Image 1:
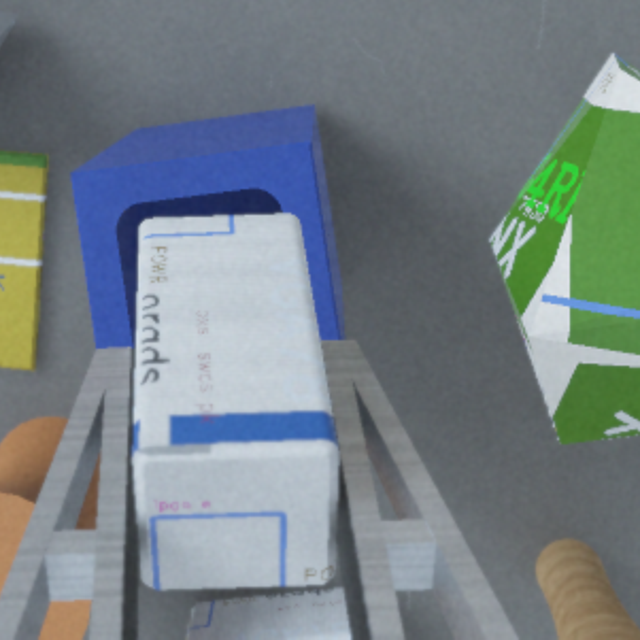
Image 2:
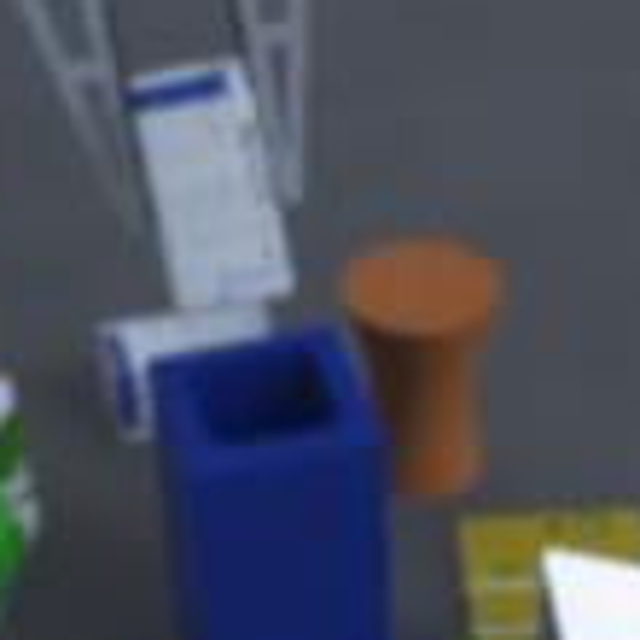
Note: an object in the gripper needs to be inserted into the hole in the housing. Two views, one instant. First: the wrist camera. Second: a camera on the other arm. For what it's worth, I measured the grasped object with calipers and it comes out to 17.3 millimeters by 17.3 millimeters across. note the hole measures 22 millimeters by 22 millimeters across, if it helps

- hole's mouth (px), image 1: [207, 279]
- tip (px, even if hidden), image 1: [220, 275]
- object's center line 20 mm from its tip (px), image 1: [229, 408]
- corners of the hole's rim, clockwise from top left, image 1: [112, 206], [278, 184], [303, 354], [136, 372]
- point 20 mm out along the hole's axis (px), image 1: [190, 318]
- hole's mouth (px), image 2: [262, 395]
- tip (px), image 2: [233, 298]
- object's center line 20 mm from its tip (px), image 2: [204, 164]
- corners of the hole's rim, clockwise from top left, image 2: [180, 368], [311, 344], [347, 423], [211, 450]
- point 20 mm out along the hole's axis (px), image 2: [255, 290]
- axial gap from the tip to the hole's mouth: 22.9 mm
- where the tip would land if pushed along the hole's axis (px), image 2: [242, 419]
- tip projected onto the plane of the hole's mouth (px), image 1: [235, 236]
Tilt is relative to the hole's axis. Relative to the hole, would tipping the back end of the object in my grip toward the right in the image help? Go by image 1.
No
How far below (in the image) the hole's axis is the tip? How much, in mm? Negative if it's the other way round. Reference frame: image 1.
-5.7
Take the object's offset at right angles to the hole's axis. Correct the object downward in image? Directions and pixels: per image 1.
Yes
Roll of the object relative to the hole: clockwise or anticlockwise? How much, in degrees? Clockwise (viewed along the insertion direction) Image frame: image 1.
8° clockwise
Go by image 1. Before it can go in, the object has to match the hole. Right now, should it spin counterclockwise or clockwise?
counterclockwise
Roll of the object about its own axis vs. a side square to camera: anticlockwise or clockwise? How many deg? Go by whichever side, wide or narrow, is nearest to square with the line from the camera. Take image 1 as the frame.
2° clockwise
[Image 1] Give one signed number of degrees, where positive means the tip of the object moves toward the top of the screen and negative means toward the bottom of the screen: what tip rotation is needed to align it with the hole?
-26
